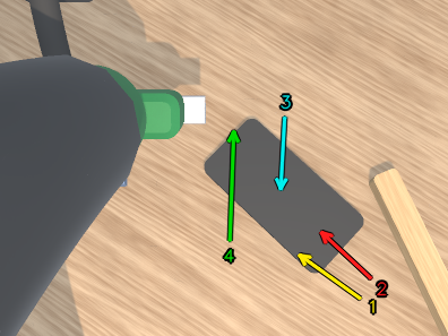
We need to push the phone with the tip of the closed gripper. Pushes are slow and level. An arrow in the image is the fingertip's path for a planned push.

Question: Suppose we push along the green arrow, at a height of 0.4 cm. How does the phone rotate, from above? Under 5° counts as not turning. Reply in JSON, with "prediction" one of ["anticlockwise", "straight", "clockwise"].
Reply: {"prediction": "clockwise"}
